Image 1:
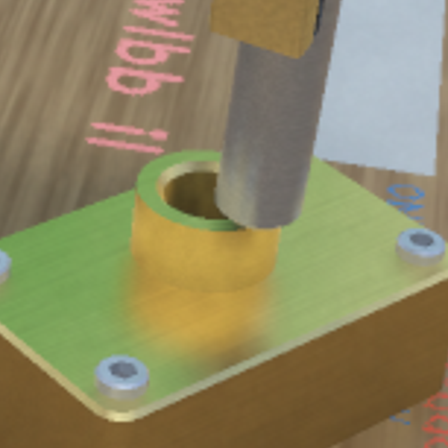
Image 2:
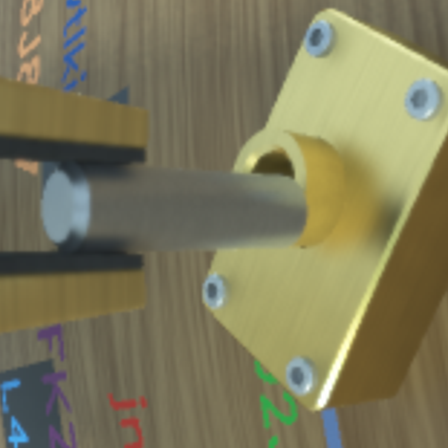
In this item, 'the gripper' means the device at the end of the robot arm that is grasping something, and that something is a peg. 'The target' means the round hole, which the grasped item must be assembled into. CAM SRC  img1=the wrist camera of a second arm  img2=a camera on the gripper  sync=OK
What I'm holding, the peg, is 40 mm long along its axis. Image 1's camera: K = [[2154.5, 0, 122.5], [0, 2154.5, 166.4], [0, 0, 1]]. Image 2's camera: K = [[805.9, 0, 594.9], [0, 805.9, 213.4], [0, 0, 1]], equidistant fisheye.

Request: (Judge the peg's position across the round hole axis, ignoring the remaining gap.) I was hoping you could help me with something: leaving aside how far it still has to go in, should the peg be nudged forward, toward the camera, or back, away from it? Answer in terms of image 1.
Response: back
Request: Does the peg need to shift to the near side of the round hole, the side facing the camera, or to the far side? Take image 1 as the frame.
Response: far
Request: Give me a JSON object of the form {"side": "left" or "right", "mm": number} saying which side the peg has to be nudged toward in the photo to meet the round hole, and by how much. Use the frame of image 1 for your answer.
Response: {"side": "left", "mm": 6}
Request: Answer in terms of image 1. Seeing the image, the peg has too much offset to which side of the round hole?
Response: The right
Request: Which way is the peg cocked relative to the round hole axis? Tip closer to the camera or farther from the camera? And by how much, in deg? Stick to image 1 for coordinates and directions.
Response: 4 degrees farther
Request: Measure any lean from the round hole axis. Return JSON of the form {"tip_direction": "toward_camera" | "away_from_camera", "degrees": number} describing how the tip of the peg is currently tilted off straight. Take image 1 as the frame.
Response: {"tip_direction": "away_from_camera", "degrees": 4}
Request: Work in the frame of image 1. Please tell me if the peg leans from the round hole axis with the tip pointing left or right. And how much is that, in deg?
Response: 1 degree left
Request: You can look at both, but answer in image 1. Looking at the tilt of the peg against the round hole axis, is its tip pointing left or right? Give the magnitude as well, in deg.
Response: 1 degree left
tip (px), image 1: (257,209)
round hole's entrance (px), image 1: (210,189)
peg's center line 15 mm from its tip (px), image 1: (274,109)
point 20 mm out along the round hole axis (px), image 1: (228,49)
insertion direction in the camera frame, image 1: [-0.08, 0.85, 0.53]
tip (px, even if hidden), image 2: (287,211)
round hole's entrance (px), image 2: (266,186)
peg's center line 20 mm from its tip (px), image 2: (186,209)
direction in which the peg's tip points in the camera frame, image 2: [0.38, 0.01, 0.92]
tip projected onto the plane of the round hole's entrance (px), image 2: (296,212)
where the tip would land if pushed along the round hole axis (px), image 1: (255,222)
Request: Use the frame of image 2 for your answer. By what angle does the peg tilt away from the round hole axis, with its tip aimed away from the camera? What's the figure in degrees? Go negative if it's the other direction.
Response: 3
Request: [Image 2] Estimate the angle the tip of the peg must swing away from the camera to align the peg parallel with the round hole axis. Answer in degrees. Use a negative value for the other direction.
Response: -3
